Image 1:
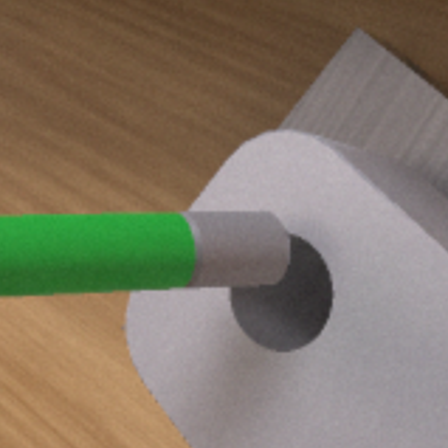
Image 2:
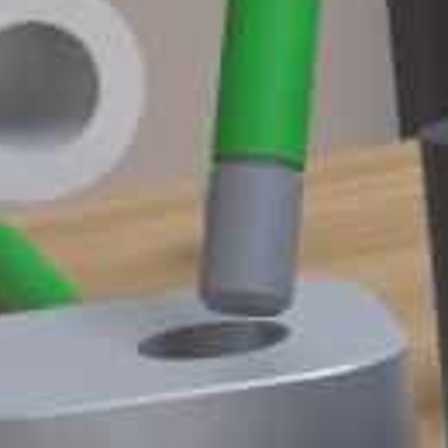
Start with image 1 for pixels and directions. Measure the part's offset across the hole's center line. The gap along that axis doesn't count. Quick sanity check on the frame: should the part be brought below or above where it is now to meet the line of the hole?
Below
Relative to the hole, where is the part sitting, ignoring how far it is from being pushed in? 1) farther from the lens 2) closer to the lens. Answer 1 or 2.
2
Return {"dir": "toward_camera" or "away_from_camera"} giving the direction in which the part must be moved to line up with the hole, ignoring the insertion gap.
{"dir": "away_from_camera"}
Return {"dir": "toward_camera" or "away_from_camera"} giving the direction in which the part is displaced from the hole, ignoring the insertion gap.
{"dir": "toward_camera"}
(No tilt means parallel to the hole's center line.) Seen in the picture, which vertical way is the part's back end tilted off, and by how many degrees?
Down, 8.0°
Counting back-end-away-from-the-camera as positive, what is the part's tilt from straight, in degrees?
24.2 degrees
